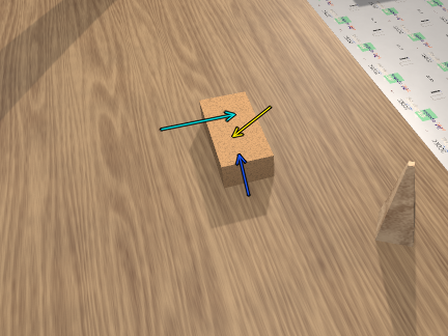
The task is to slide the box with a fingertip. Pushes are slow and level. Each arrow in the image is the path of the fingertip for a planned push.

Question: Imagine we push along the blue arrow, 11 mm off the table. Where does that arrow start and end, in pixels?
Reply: From [248, 195] to [239, 155]

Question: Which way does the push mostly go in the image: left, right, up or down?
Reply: up

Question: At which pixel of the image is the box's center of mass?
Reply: [235, 136]

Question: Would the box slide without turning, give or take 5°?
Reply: Yes
